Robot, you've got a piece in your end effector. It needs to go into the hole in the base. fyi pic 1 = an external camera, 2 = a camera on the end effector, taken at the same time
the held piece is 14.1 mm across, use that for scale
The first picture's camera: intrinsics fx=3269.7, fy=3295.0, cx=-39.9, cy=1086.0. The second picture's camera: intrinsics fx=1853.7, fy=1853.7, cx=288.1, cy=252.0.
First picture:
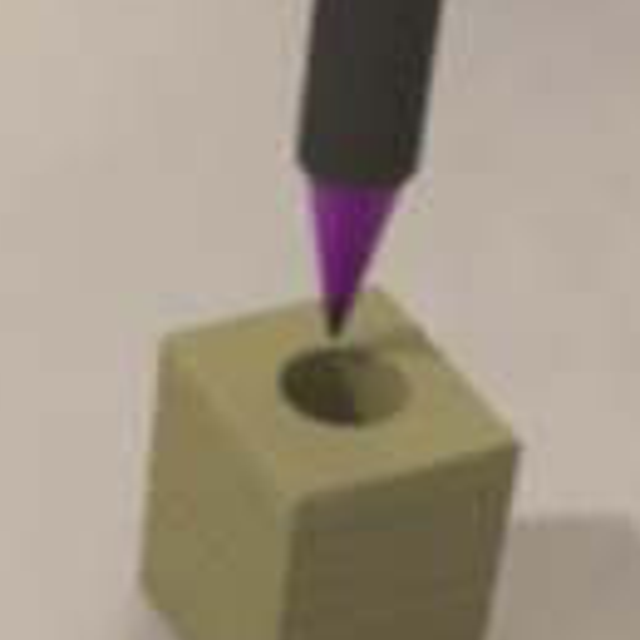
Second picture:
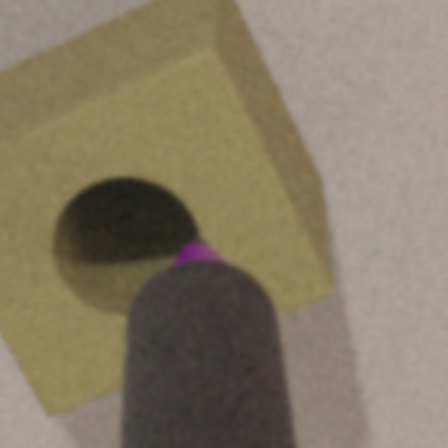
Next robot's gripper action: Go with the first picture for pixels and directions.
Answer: Swing the piece's tail end 3° towards the camera, pivoting on its leading end. Move the piece 2.0 mm right and 7.2 mm towards the camera. Then guide it straight in.
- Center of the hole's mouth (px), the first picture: (344, 386)
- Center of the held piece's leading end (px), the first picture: (333, 337)
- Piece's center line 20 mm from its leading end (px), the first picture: (354, 181)
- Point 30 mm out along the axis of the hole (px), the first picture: (377, 156)
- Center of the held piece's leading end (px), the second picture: (197, 243)
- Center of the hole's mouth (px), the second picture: (127, 247)
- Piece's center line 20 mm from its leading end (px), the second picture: (201, 319)
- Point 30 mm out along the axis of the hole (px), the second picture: (104, 367)
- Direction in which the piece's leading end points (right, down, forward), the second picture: [-0.06, -0.36, 0.93]
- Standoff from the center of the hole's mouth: 1.6 mm
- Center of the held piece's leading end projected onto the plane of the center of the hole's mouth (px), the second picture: (198, 237)
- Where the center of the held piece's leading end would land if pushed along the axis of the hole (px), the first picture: (332, 348)
